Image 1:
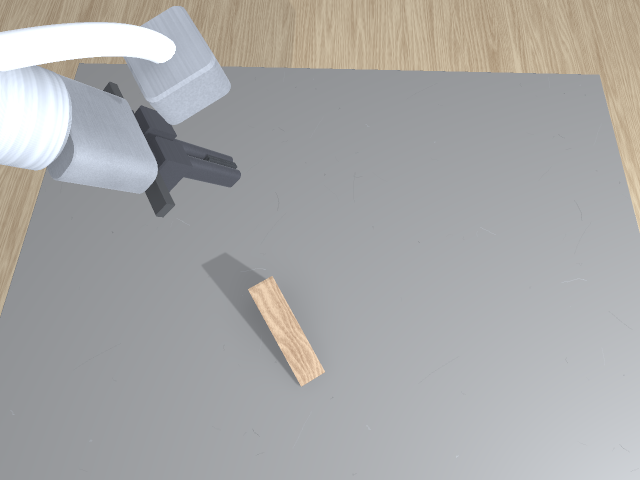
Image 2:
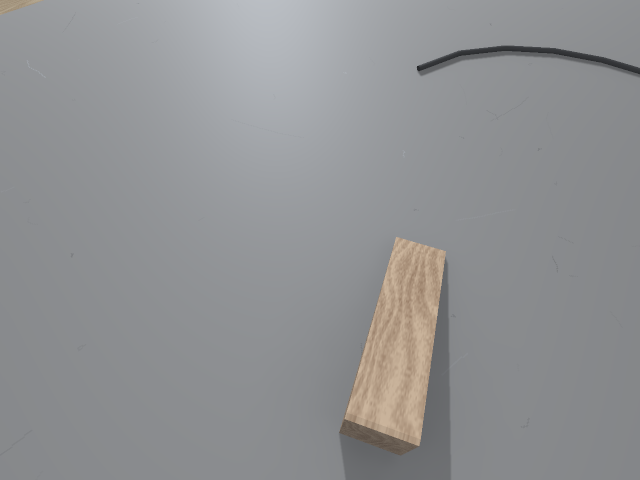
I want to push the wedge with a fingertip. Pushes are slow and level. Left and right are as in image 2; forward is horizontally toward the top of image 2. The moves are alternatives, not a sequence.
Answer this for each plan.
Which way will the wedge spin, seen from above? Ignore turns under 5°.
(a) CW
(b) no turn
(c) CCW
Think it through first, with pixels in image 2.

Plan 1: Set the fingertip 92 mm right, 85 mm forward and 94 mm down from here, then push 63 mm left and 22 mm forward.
Center of mass: (394, 353)
Path: (498, 364) to (335, 311)
Looking along the push, its line passes 10 mm right of the center of mass.
Pushing on the right turns it counterclockwise.
Answer: c

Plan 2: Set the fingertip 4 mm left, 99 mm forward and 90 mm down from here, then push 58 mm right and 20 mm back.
Center of mass: (394, 353)
Path: (254, 324) to (404, 375)
Looking along the push, its line passes 7 mm right of the center of mass.
Pushing on the right turns it counterclockwise.
Answer: c
